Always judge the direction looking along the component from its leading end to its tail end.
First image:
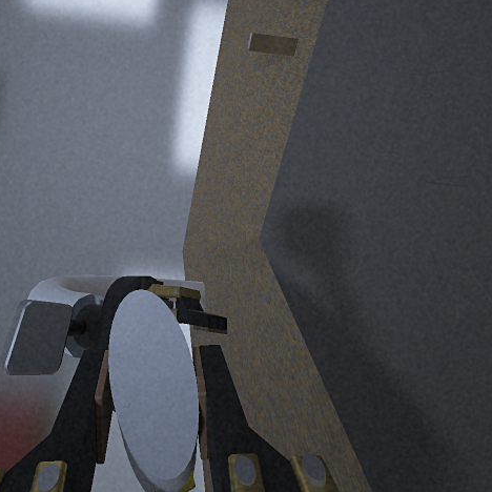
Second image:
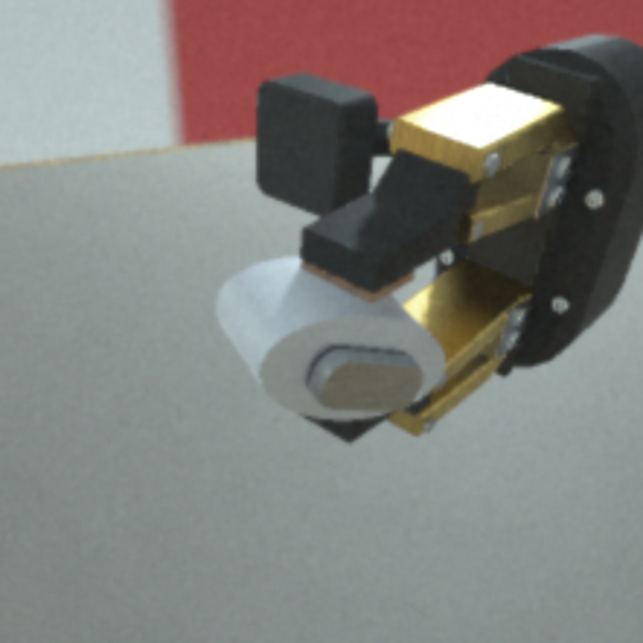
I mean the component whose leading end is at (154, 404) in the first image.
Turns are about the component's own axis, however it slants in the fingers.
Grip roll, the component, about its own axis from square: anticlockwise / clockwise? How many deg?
clockwise, 16 degrees

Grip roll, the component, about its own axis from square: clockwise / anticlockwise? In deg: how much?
clockwise, 16 degrees
